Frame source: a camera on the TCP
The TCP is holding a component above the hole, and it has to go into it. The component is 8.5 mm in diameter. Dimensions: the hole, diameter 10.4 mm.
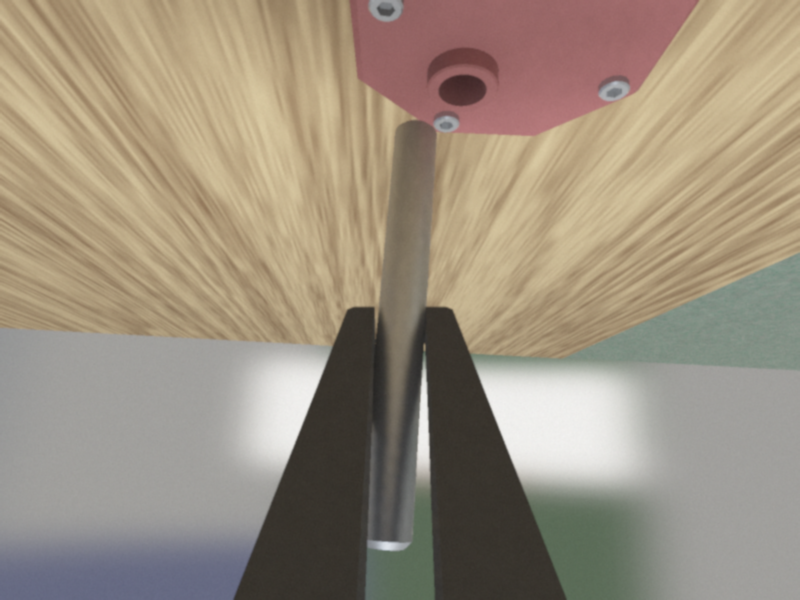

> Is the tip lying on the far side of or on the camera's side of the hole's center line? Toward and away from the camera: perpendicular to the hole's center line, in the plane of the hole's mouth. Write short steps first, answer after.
Tip at (416, 129), hole at (462, 91)
Gap along the axis ≈ 11.9 mm
Pushed straight in, it lands at (418, 80)
Its miss has a component of 10.6 px towards the camera
Scale that way ≈ 3.15 px/mm
Offset = 10.6 / 3.15 = 3.4 mm
Answer: Camera's side
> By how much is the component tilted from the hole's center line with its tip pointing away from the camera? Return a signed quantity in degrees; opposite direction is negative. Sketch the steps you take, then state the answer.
Tip at (416, 129)
50 mm back along its center line: (397, 370)
If it were straight, that would be at (406, 374)
The difference has a component of 3.1 px towards the camera
At about 0.87 px/mm, that's 3.1 / 0.87 = 3.6 mm
Its rear end leans asin(3.6 / 50) = 4° that way, so its tip points away from the camera
Answer: 4
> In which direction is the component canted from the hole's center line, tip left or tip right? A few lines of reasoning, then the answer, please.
Tip at (416, 129)
50 mm back along its center line: (397, 370)
If it were straight, that would be at (406, 374)
The difference has a component of 7.7 px left
At about 5.71 px/mm, that's 7.7 / 5.71 = 1.3 mm
Its rear end leans asin(1.3 / 50) = 1° that way, so its tip points right
Answer: Right
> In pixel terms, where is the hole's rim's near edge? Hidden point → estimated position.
(463, 74)
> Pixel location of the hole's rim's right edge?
(486, 91)
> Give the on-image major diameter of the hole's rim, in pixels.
48
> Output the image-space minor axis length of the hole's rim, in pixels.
32
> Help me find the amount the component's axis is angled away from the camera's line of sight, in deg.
52
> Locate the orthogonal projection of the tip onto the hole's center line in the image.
(461, 139)
